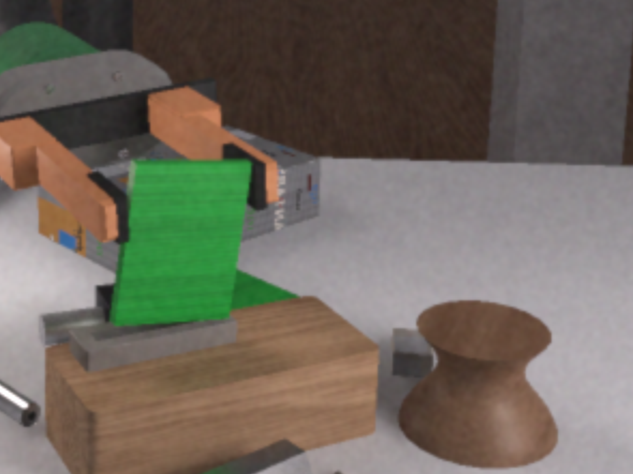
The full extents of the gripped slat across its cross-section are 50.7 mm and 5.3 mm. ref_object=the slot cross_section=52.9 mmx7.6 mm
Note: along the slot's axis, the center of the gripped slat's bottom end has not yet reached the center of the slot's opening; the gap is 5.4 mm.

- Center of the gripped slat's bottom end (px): [170, 319]
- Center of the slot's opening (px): [154, 325]
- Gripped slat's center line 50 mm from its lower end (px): [187, 201]
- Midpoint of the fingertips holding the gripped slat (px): [193, 203]
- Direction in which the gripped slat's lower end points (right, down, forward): [-0.14, 0.98, 0.17]
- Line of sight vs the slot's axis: 64 degrees
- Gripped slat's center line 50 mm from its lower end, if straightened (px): [171, 202]
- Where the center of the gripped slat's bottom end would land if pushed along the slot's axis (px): [170, 332]
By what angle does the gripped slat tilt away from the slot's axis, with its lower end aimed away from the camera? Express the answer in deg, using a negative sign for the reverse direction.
-3
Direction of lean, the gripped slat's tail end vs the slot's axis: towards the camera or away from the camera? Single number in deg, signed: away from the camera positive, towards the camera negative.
3
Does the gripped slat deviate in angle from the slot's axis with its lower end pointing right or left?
Left
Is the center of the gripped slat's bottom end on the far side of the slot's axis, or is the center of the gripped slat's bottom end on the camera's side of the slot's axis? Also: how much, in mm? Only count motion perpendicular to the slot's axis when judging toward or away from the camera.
Camera's side, 6.0 mm
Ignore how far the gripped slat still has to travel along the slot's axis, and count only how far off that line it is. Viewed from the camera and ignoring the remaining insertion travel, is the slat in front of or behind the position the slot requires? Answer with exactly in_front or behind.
in_front
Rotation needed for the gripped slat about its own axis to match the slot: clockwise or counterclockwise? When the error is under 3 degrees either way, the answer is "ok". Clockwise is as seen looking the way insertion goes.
ok
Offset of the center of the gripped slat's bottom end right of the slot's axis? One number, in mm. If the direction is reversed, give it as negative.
6.5
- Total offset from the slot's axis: 8.9 mm
